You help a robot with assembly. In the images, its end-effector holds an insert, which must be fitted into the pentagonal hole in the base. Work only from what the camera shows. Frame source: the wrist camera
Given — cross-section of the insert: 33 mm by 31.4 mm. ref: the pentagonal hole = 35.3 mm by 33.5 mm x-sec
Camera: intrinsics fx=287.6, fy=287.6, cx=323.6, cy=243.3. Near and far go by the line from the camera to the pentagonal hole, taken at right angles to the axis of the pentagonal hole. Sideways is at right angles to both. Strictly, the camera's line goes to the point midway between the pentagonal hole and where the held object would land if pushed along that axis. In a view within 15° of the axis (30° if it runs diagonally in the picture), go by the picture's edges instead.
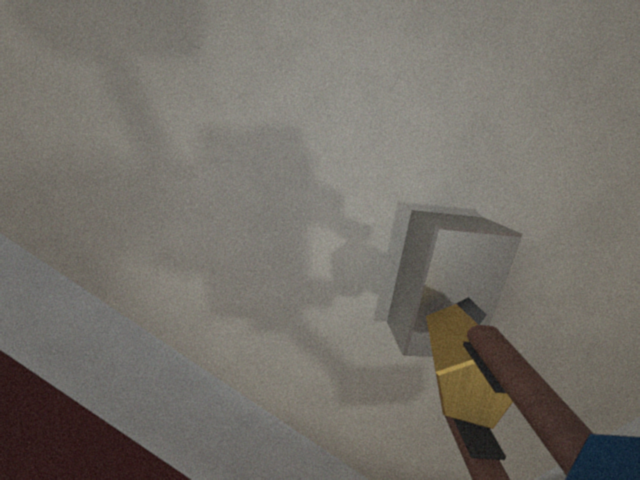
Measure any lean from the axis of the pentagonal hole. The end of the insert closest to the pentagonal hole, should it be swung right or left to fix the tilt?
It should be swung left.
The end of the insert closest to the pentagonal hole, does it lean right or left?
It leans right.
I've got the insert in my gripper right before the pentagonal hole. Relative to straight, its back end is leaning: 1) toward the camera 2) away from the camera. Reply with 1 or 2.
1
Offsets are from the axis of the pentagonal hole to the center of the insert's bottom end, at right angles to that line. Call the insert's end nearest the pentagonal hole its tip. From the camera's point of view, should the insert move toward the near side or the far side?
Toward the far side.
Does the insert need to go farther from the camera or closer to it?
Farther from the camera, by 12 mm.
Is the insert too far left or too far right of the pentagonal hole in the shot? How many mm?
Left, 9 mm
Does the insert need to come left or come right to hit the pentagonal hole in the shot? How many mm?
Right, 9 mm
